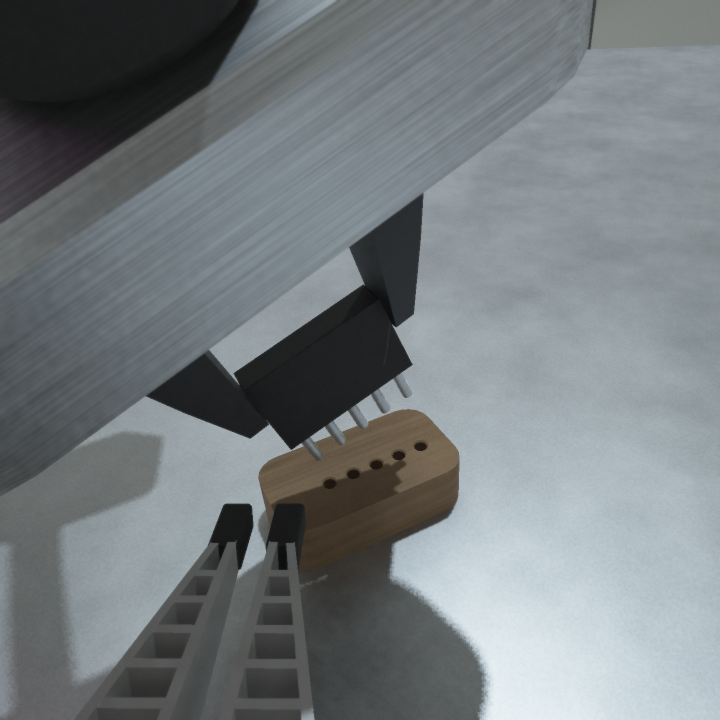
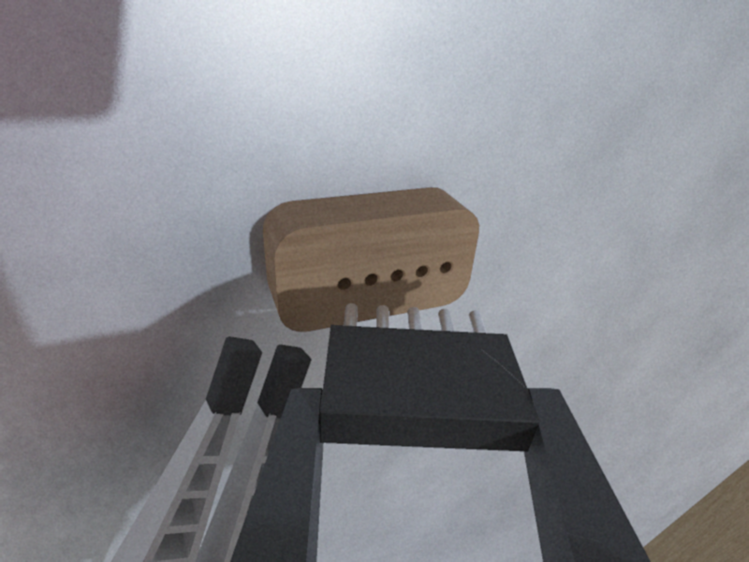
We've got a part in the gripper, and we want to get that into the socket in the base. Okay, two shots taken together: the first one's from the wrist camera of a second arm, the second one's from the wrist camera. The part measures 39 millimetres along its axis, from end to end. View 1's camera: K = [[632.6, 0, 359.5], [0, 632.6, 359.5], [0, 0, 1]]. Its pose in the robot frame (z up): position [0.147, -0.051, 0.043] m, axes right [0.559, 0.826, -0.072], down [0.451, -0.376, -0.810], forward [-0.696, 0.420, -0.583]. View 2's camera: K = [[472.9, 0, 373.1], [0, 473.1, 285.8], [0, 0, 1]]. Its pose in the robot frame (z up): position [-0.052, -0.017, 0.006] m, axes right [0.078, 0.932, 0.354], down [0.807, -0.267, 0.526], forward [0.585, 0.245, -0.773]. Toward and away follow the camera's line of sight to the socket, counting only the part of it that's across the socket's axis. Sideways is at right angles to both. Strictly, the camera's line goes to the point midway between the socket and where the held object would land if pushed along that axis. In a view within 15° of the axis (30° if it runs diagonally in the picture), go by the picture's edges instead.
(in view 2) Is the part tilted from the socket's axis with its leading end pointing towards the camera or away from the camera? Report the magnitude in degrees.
12° away

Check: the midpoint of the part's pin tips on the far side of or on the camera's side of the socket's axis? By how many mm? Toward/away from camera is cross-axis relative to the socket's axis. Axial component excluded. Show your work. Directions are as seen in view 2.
View 2: leading end at (413, 311), socket at (397, 276)
View 1: leading end at (363, 424), socket at (376, 463)
Let g be the gap along the axis, d the offset away from view 2's camera, and s the offset to the right in view 2
s ≈ -2.4 mm
In view 2 it looks 9.8 mm out along the axis: 0.64 g + 0.76 d + 0.01 s = 9.8
In view 1 it looks 11.6 mm out along the axis: 0.71 g - 0.37 d + 0.6 s = 11.6
Solving: g = 17.4 mm, d = -1.8 mm
=> 1.8 mm to the camera's side

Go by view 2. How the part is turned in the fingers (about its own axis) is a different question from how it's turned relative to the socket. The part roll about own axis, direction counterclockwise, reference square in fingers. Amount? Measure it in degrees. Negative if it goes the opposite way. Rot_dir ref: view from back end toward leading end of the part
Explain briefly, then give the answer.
Across its leading end, its midline runs from (345, 308) to (480, 315)
Square in the fingers, that would run from (345, 311) to (480, 311)
So it's rolled about 4° clockwise
=> -4

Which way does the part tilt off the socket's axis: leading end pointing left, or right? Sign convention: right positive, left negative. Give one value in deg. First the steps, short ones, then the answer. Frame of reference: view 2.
Leading end at (413, 311)
30 mm back along its center line: (423, 398)
If it were straight, that would be at (473, 393)
The difference has a component of 42.0 px left
At about 4.81 px/mm, that's 42.0 / 4.81 = 8.7 mm
Its back end leans asin(8.7 / 30) = 17° that way, so its leading end points right
=> 17

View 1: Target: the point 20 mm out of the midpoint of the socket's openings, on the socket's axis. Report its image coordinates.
(372, 415)

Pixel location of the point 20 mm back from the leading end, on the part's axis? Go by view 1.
(335, 382)

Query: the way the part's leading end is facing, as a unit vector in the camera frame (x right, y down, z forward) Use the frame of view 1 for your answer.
[0.39, 0.65, 0.66]

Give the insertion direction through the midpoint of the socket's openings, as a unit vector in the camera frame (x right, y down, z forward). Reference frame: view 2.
[-0.35, -0.53, 0.77]

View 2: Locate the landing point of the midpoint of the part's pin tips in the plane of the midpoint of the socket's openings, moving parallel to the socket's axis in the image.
(387, 277)

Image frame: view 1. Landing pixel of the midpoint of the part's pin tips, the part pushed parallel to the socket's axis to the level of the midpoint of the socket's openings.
(367, 466)
